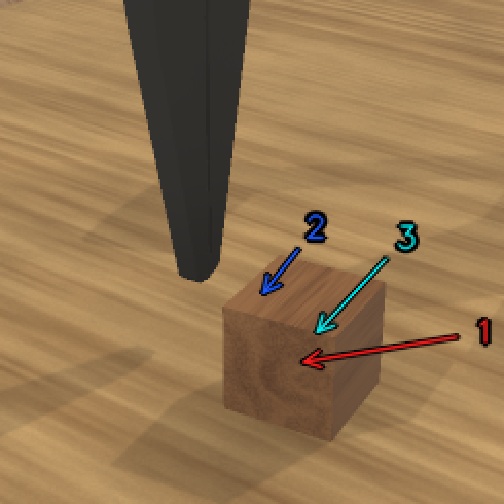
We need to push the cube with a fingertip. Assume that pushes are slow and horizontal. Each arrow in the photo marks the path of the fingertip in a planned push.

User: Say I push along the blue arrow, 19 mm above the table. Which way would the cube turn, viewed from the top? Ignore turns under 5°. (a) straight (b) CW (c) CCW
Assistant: c
